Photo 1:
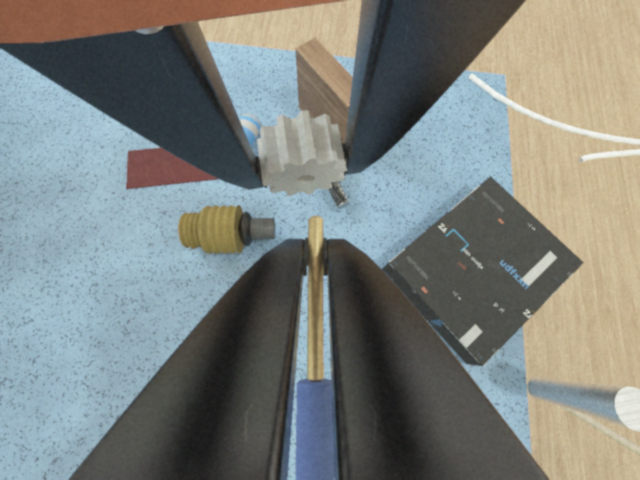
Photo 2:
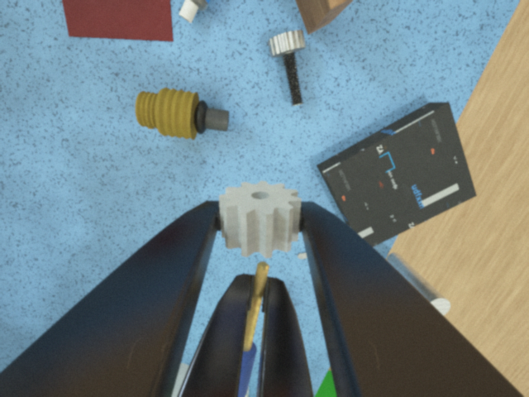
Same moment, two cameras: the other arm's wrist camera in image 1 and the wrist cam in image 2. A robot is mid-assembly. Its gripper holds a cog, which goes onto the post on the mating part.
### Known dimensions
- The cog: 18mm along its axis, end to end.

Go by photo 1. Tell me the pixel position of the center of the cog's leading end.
[305, 179]
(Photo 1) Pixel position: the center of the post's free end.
[315, 217]
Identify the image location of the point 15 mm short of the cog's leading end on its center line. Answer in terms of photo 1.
[299, 143]
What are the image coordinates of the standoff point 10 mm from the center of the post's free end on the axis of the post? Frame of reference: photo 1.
[315, 190]
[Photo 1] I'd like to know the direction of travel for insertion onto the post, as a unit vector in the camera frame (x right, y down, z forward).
[0.00, 0.98, -0.22]
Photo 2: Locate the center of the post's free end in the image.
[263, 264]
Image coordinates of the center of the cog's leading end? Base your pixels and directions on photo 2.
[260, 235]
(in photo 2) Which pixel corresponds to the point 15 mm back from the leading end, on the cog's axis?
[260, 201]
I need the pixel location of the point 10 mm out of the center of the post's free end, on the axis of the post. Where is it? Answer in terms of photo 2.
[267, 245]
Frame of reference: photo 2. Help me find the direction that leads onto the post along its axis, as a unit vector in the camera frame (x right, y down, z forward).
[-0.17, 0.89, 0.41]
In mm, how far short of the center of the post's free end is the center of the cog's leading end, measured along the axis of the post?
14 mm
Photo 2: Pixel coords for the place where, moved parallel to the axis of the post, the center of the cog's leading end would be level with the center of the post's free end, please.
[254, 262]
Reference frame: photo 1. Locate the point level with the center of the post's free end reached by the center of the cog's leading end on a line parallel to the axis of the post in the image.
[304, 217]
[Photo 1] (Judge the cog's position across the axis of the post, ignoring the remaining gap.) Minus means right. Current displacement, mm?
4 mm
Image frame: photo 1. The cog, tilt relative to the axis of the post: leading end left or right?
right
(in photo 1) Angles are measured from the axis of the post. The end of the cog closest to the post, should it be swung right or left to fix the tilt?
It should be swung left.
